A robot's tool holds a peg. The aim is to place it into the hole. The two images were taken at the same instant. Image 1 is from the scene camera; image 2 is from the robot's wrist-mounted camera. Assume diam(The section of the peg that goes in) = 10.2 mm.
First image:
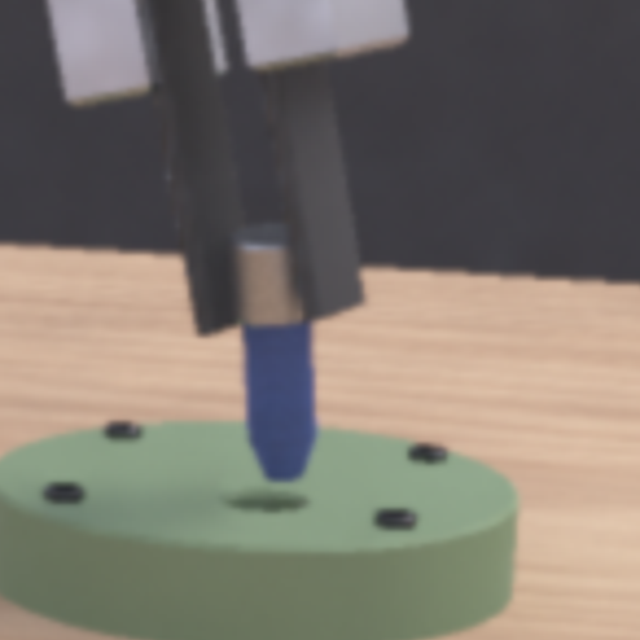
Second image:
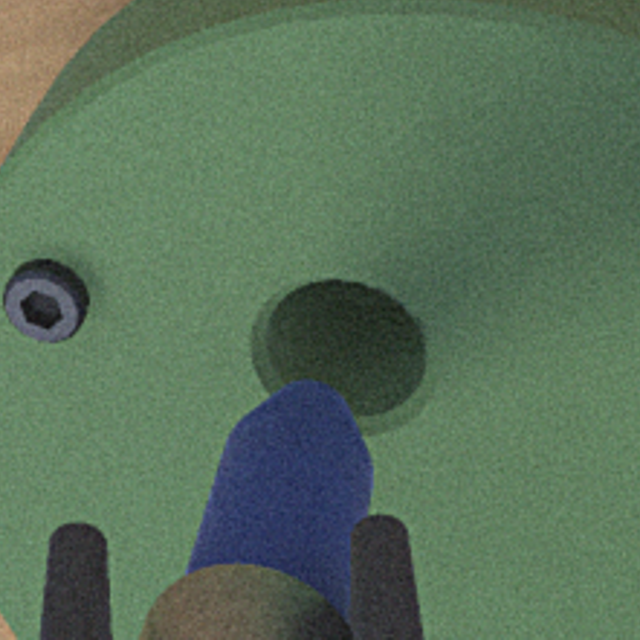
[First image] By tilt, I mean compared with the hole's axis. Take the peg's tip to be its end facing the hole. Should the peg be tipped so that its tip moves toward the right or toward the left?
Its tip should move toward the left.
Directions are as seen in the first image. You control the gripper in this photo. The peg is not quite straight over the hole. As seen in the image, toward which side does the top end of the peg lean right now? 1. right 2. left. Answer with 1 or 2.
2
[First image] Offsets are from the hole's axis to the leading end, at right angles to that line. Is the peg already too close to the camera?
No
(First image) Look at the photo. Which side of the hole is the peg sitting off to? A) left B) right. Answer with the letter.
B
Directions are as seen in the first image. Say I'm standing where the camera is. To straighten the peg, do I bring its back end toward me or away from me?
Away
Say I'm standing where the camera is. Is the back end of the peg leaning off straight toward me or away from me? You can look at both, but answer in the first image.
Toward
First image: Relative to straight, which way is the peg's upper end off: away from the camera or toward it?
Its upper end is off toward the camera.
